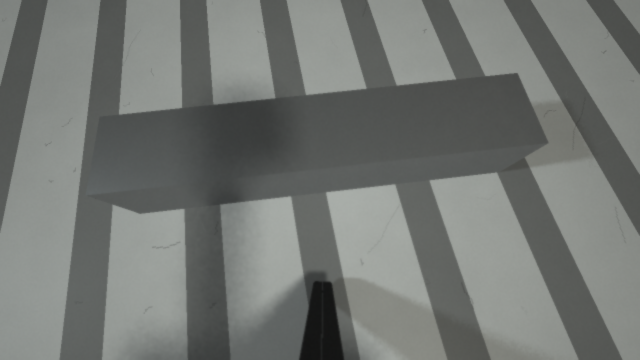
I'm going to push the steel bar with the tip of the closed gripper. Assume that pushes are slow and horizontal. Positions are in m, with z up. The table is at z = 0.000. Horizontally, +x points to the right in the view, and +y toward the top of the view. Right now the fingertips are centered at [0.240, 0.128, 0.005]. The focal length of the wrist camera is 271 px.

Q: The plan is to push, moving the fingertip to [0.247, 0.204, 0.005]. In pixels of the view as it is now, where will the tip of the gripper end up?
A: [336, 127]

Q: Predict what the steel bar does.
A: It slides, and turns counterclockwise by about 20° (seen from above).
